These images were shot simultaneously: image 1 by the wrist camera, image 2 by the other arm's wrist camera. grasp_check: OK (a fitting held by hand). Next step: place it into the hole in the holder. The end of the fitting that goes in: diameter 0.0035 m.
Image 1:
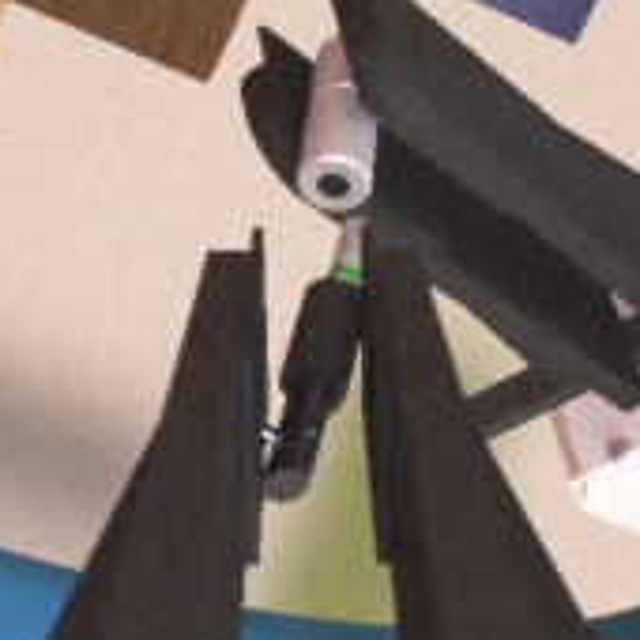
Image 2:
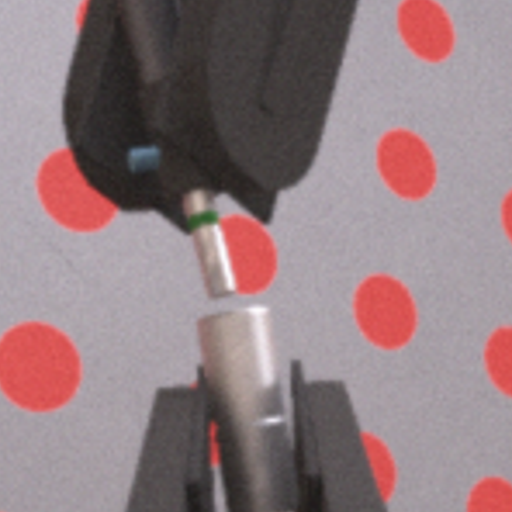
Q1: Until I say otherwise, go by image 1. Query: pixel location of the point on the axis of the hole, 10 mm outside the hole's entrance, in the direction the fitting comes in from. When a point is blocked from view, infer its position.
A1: (325,247)

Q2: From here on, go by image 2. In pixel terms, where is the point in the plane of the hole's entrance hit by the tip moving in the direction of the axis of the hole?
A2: (225,310)

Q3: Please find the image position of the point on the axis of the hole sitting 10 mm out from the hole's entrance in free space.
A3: (218,229)

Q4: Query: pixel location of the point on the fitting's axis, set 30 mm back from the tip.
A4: (159,42)

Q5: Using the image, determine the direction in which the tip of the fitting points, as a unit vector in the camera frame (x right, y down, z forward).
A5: [0.24, 0.97, -0.07]

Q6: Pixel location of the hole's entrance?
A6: (232,313)

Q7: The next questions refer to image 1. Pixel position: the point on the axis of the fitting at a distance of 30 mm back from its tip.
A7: (301,427)

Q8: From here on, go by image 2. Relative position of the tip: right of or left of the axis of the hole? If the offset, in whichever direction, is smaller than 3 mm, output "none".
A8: none

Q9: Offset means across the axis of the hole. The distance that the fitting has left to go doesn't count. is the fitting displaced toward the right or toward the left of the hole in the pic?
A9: toward the left

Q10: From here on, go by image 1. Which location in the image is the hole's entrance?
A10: (333,186)

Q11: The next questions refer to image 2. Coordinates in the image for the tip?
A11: (222,295)

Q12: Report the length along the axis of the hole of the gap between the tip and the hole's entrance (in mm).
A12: 1.8 mm

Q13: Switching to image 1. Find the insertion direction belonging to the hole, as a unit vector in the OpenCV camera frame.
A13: [0.10, -0.75, 0.65]

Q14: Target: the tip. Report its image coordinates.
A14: (357,228)

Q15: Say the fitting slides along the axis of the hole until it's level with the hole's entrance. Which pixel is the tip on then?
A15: (358,217)

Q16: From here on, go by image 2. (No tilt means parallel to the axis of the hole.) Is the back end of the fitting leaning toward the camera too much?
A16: No

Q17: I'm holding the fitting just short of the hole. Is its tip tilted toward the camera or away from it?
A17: Toward the camera.

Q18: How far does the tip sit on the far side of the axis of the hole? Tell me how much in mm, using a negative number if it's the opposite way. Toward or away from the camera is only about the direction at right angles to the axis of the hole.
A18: -5.6

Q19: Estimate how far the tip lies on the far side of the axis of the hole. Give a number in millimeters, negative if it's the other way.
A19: -5.6
